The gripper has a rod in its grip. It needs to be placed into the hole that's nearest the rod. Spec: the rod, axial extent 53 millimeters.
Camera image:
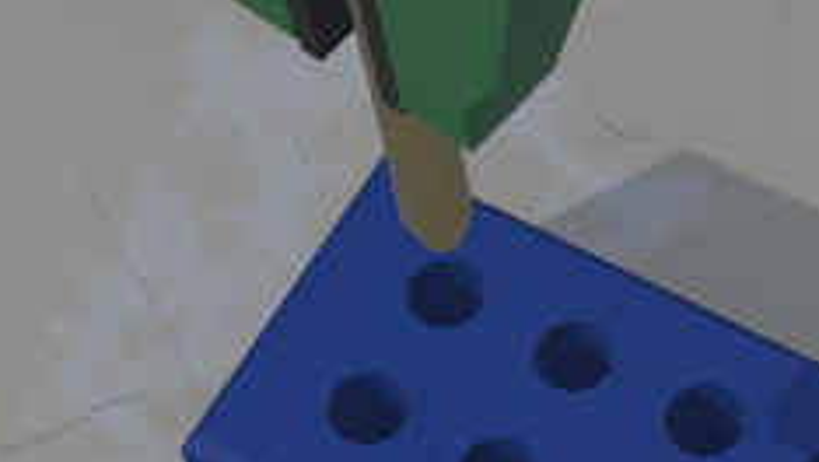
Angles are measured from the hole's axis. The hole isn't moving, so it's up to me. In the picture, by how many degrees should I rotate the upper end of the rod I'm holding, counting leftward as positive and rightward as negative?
-2°
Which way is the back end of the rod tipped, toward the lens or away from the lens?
Away from the lens
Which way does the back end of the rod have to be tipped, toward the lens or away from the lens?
Toward the lens
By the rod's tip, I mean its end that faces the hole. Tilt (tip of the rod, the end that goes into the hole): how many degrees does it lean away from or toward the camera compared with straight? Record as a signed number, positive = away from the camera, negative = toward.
-4°
